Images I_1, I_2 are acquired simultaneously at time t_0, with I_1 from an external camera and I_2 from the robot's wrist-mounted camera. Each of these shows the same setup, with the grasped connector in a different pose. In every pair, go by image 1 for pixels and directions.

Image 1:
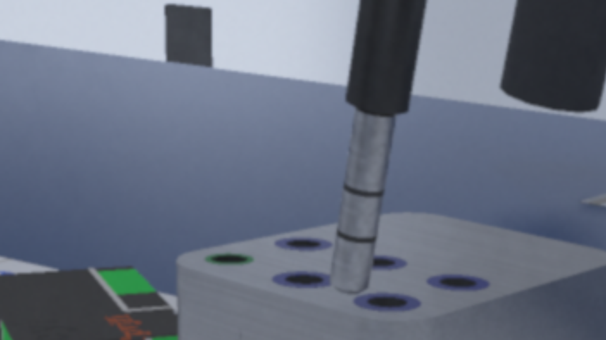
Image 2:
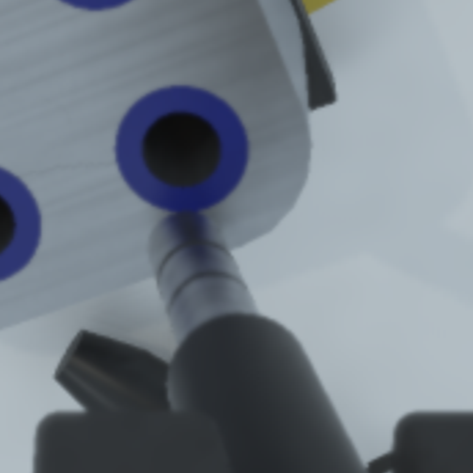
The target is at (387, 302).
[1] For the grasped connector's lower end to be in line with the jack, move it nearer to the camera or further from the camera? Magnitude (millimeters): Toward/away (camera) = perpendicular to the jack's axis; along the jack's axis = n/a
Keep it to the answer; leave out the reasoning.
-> further, 3.6 mm
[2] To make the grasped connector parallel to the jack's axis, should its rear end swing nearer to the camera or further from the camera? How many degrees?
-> further, 7°

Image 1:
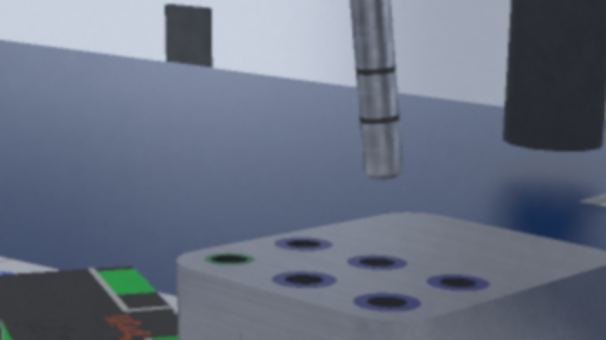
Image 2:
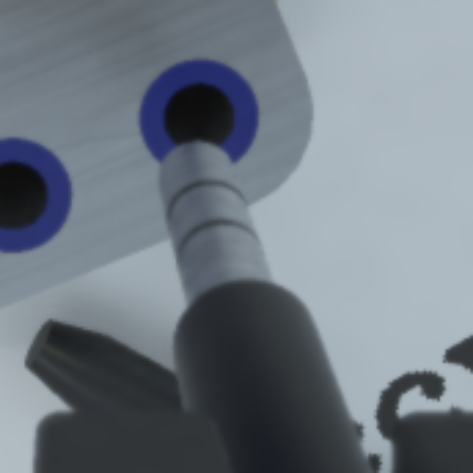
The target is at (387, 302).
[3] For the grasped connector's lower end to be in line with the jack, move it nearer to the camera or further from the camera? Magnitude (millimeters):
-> nearer, 2.7 mm
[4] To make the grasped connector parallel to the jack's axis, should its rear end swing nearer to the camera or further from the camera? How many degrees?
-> further, 2°

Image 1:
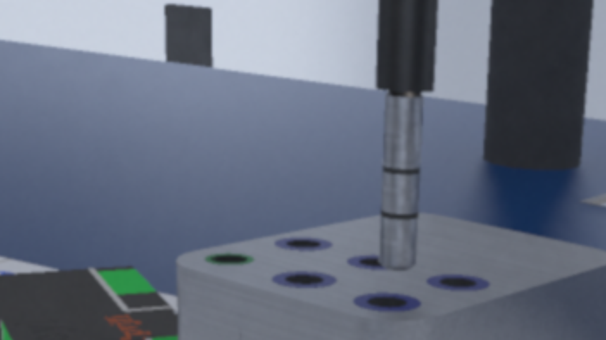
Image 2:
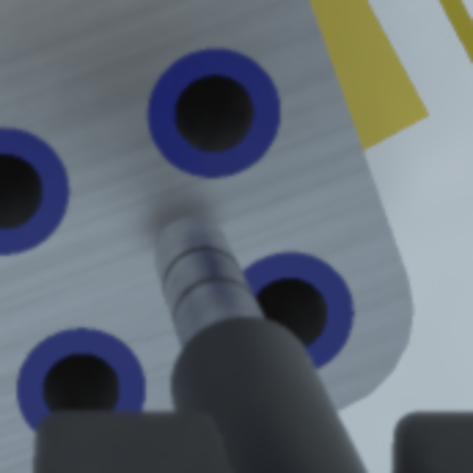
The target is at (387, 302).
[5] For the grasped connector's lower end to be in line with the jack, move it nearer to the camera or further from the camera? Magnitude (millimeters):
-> nearer, 10.9 mm
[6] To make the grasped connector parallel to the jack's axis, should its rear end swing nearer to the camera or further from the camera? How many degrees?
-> 0°

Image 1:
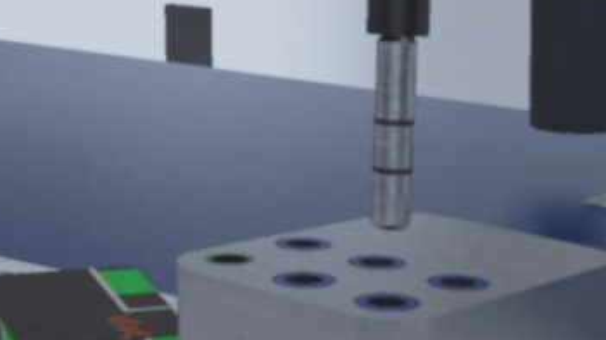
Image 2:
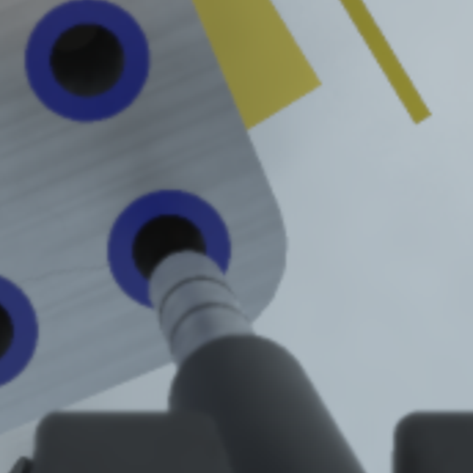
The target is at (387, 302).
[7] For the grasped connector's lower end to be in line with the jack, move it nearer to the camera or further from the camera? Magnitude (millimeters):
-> 0.0 mm
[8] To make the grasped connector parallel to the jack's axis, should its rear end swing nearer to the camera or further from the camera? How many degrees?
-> 0°

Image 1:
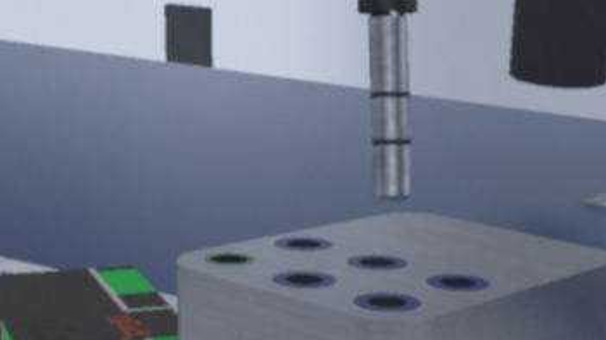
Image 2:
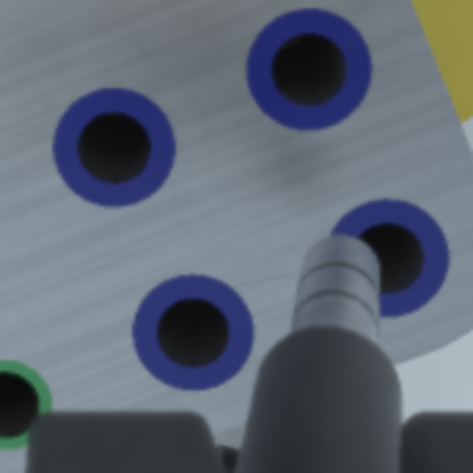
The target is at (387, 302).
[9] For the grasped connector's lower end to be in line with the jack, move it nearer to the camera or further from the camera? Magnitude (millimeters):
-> nearer, 7.1 mm
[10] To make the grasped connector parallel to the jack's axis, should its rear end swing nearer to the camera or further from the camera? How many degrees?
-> nearer, 8°

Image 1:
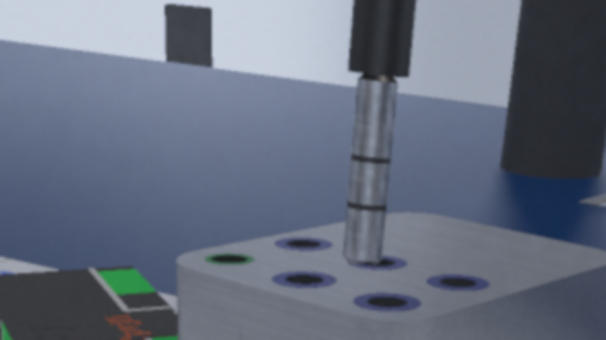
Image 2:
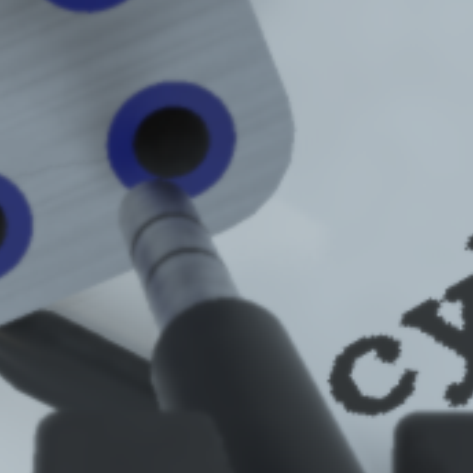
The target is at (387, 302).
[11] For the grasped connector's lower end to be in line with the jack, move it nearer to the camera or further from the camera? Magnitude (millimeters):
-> nearer, 0.6 mm
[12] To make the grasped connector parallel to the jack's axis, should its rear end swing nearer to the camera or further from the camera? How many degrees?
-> nearer, 3°
